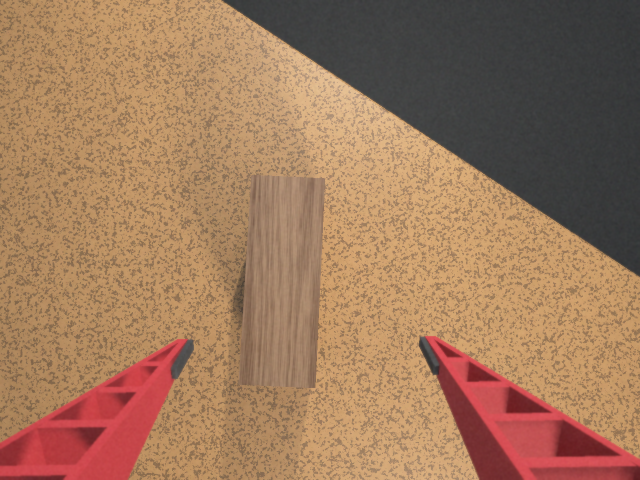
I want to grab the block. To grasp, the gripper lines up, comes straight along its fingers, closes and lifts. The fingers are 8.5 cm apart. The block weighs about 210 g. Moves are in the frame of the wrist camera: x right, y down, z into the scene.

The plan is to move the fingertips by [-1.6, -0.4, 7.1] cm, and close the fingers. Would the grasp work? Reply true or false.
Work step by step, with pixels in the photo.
Open fingertips: [206, 301] and [357, 299]
Their height above the table: 7.3 cm
Way in: clear.
Between the pads: nothing. They close 0.6 cm short of it.
Answer: false
